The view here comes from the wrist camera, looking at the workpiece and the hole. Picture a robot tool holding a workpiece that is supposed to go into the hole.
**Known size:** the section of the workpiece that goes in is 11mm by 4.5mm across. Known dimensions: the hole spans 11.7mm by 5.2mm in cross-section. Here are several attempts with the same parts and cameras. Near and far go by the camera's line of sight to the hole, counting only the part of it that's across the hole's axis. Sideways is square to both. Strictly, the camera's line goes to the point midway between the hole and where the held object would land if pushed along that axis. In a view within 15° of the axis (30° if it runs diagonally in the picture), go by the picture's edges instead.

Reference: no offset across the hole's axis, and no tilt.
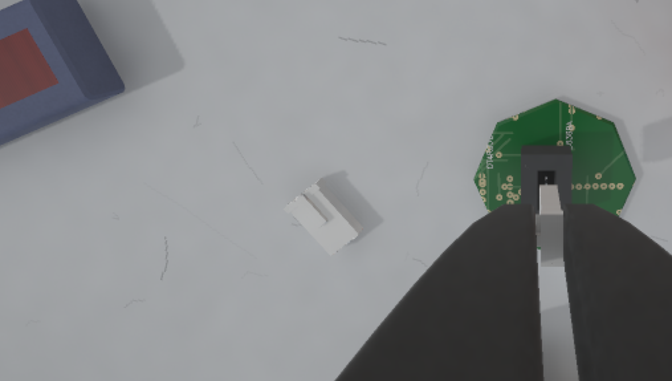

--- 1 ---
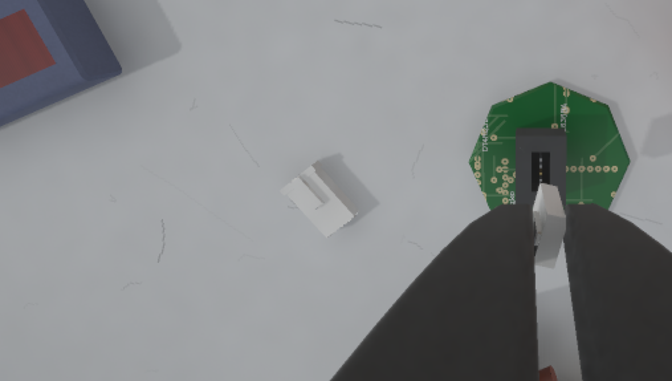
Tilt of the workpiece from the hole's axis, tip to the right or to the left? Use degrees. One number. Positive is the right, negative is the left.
-3
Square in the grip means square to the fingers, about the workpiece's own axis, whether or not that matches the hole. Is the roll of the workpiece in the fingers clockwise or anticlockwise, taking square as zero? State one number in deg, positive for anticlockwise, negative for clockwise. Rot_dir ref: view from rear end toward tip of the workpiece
-15
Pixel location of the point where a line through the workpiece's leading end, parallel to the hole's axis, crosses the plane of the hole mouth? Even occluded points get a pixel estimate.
[541, 186]

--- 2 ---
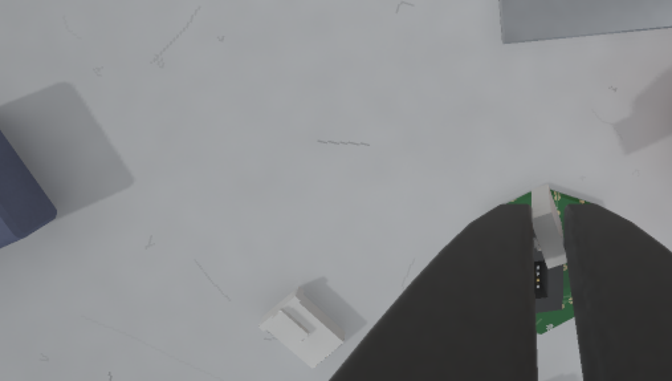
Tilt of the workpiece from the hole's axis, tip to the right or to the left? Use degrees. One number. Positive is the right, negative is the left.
11
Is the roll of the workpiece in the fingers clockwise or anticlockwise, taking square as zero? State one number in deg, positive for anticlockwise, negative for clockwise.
19
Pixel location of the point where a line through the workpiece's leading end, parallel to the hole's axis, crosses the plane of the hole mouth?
[537, 191]

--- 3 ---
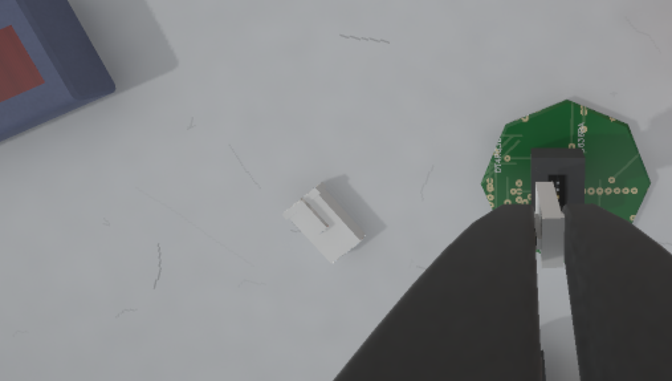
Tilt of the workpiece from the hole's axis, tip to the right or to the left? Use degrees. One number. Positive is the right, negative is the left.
-3
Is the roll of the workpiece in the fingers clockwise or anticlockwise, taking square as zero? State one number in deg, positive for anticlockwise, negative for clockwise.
0
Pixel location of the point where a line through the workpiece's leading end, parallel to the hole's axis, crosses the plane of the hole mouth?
[543, 195]

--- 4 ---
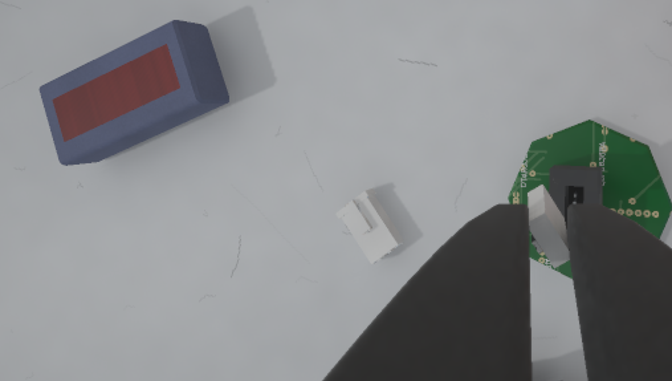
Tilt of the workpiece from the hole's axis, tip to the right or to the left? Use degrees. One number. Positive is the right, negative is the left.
-12
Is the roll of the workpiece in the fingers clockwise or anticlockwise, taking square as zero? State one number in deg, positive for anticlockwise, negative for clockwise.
31
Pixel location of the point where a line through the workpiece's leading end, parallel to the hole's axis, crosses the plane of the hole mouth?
[552, 198]

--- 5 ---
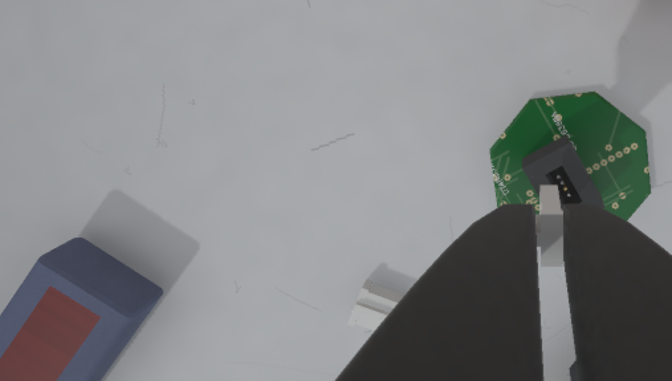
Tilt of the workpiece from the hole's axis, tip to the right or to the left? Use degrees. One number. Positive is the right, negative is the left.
0
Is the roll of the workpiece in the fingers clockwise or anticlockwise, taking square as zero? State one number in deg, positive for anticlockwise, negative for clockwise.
0
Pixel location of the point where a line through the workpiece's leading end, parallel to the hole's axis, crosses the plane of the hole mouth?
[547, 196]

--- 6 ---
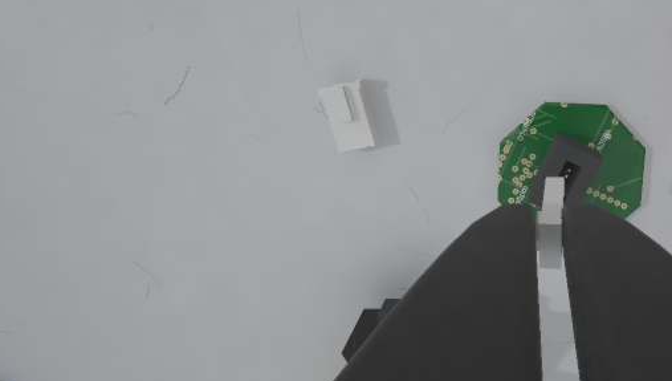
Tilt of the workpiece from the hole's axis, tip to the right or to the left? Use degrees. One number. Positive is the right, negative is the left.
8
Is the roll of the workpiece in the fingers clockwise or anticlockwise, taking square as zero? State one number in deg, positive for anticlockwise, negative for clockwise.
1
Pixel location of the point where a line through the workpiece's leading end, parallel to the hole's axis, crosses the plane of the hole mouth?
[551, 172]

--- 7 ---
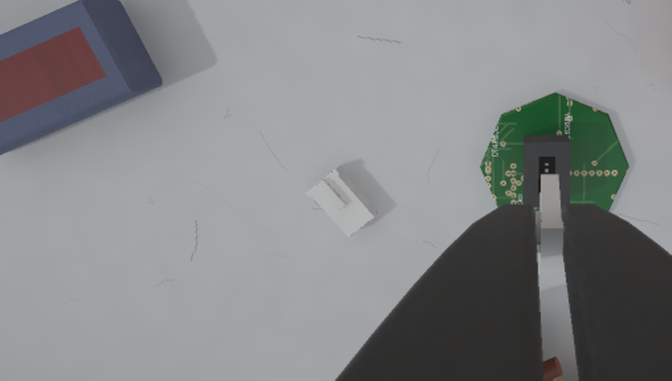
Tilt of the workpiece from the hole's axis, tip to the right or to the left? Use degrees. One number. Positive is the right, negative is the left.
3
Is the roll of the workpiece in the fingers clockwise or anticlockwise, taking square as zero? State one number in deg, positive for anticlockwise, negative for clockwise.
0
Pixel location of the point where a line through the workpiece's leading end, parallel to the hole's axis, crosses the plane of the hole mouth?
[545, 162]
